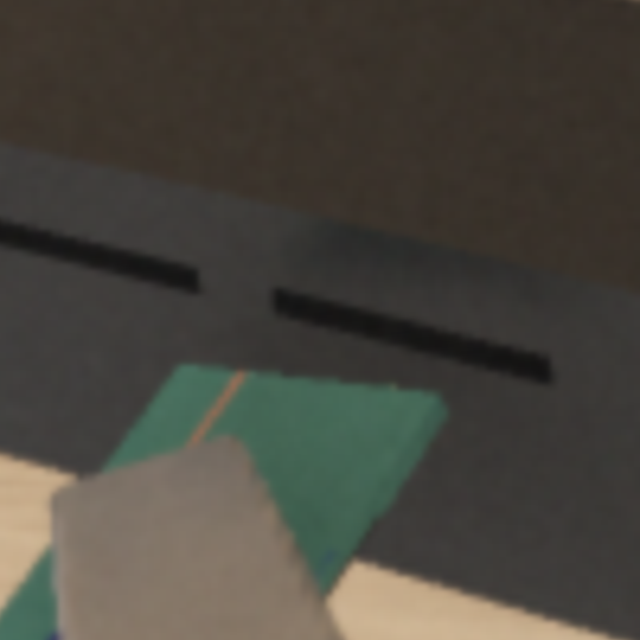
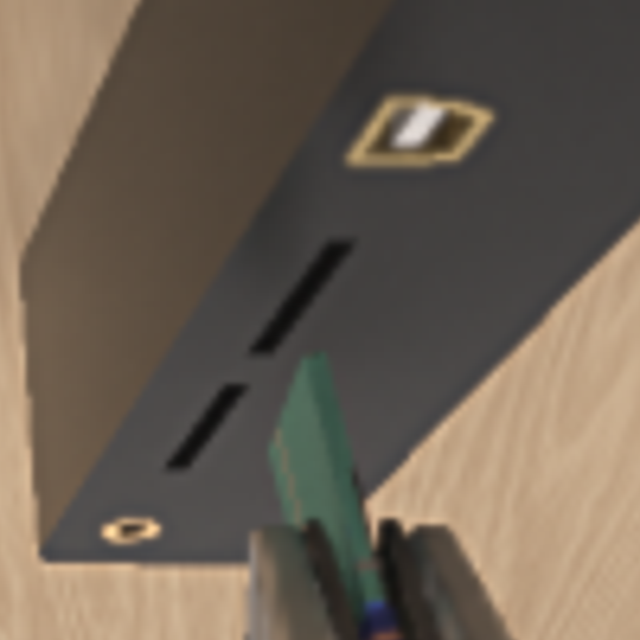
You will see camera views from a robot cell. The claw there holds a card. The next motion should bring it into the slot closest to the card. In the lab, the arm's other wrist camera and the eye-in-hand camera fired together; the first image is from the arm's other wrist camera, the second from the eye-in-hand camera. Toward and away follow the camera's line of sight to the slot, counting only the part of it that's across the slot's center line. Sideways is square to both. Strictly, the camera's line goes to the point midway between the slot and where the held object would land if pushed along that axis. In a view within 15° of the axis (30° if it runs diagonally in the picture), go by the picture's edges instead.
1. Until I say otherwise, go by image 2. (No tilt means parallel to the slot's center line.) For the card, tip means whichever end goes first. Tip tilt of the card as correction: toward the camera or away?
As correction, the tip should be tilted 3° away from the camera.

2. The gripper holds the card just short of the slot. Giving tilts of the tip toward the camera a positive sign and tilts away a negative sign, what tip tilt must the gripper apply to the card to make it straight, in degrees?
-3°

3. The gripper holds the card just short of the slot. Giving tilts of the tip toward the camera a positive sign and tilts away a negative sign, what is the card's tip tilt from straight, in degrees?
+3°

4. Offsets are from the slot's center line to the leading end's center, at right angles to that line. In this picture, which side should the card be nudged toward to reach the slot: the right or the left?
It should be nudged toward the right.

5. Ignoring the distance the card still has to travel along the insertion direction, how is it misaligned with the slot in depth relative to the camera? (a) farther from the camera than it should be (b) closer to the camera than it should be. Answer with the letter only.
a

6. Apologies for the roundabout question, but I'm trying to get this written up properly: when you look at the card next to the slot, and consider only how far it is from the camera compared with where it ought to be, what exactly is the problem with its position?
It's too far from the camera

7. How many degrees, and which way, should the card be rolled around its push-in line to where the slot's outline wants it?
11° clockwise.

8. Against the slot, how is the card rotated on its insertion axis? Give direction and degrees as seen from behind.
Anticlockwise 11°

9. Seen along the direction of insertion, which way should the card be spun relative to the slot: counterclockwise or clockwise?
It should be spun clockwise.

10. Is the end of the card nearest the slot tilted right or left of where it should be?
left

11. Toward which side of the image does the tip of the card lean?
Left

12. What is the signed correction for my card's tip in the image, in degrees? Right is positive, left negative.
8°
